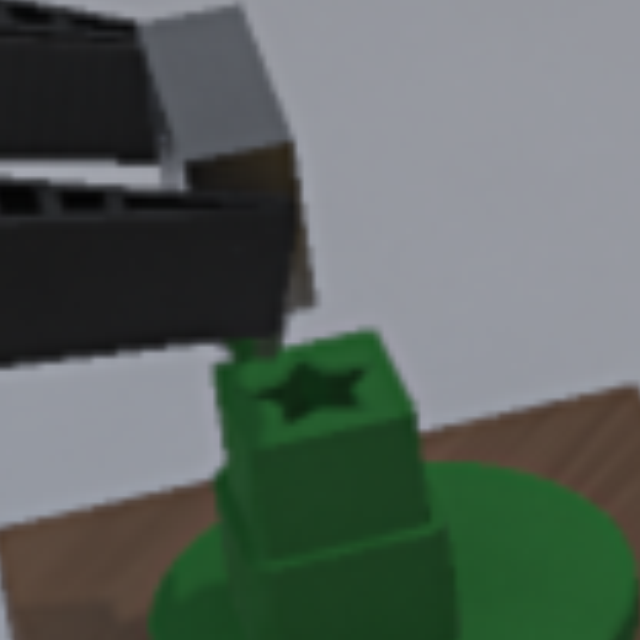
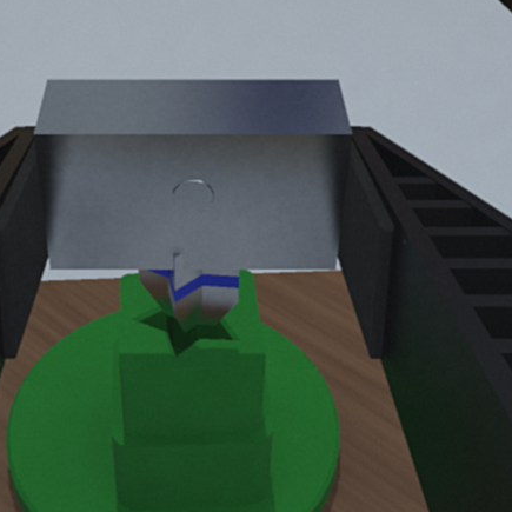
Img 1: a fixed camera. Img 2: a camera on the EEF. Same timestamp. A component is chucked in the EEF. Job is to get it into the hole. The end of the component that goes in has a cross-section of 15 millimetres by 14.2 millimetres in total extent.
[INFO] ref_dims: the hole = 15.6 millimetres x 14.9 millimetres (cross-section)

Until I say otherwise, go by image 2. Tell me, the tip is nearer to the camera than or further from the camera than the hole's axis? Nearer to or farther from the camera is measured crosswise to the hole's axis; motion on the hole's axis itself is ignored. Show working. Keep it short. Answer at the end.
Image 2: tip at (193, 313), hole at (189, 316)
Image 1: tip at (252, 349), hole at (312, 387)
Let g be the gap along the axis, d the offset away from image 2's camera, and s the offset to the right in image 2
s ≈ 0.5 mm
In image 2 it looks 0.4 mm out along the axis: 0.71 g + 0.71 d = 0.4
In image 1 it looks -6.4 mm across the axis (right is positive): 0.99 d + 0.1 s = -6.4
Solving: g = 7.1 mm, d = -6.5 mm
So: Nearer
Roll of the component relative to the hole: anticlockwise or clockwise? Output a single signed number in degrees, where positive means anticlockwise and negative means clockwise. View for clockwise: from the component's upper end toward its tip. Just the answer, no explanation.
-3
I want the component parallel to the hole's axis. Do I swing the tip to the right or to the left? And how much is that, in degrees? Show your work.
Tip at (193, 313)
30 mm back along its center line: (193, 149)
If it were straight, that would be at (193, 149)
The difference has a component of 0.0 px to the left
At about 7.65 px/mm, that's 0.0 / 7.65 = 0.0 mm
Its upper end leans asin(0.0 / 30) = 0° that way
So: 0°
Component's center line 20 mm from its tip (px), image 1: (231, 204)
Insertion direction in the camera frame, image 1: [0.13, 0.90, 0.42]
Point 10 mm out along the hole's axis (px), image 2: (189, 270)
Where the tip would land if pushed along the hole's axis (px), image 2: (193, 347)
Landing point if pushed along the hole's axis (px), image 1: (260, 400)
